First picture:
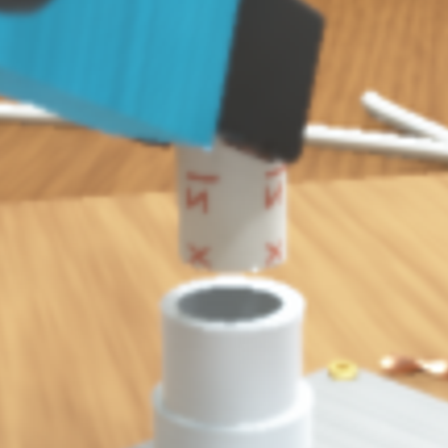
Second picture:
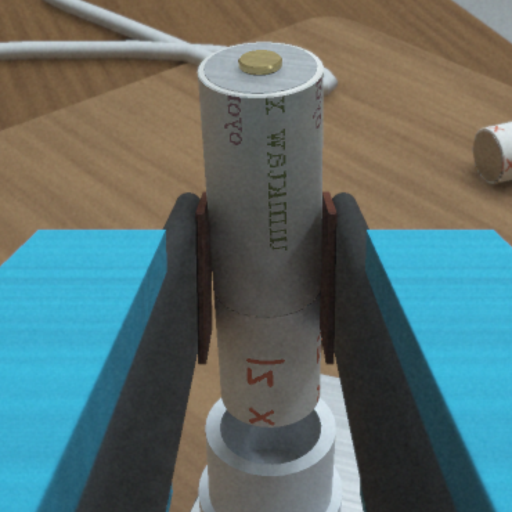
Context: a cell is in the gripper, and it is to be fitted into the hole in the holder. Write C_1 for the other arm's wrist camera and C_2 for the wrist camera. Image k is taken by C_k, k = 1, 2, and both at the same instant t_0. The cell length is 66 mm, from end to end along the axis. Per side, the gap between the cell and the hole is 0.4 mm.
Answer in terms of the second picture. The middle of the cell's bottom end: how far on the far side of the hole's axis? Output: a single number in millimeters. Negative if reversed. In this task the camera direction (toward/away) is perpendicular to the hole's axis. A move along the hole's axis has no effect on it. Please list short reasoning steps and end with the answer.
The second picture: bottom at [270, 392], hole at [270, 426]
The first picture: bottom at [233, 257], hole at [231, 303]
Let g be the gap along the axis, d the offset away from the second picture's camera, and s the offset to the right in the second picture
s ≈ 0.0 mm
In the second picture it looks 6.1 mm out along the axis: 0.7 g + 0.72 d = 6.1
In the first picture it looks 7.6 mm out along the axis: 0.94 g + 0.31 d - 0.17 s = 7.6
Solving: g = 7.8 mm, d = 0.9 mm
Answer: +0.9
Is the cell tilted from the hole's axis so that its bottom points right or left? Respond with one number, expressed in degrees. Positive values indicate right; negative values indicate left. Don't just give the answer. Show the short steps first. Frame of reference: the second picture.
Bottom at [270, 392]
50 mm back along its center line: [263, 156]
If it were straight, that would be at [271, 157]
The difference has a component of 8.4 px left
At about 6.5 px/mm, that's 8.4 / 6.5 = 1.3 mm
Its tail end leans asin(1.3 / 50) = 1° that way, so its bottom points right
Answer: +1
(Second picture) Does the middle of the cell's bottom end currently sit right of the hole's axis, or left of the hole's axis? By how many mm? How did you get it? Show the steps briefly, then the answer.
Bottom at [270, 392], hole at [270, 426]
Gap along the axis ≈ 7.9 mm
Pushed straight in, it lands at [270, 422]
Its miss has a component of 0.1 px left
Scale that way ≈ 5.3 px/mm
Offset = 0.1 / 5.3 = 0.0 mm
Answer: 0.0 mm
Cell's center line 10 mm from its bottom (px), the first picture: [231, 199]
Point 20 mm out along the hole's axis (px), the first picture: [230, 188]
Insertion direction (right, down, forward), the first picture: [0.00, 0.90, 0.44]
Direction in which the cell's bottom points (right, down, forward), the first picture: [0.02, 0.90, 0.43]
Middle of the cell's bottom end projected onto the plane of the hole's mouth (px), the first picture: [233, 301]
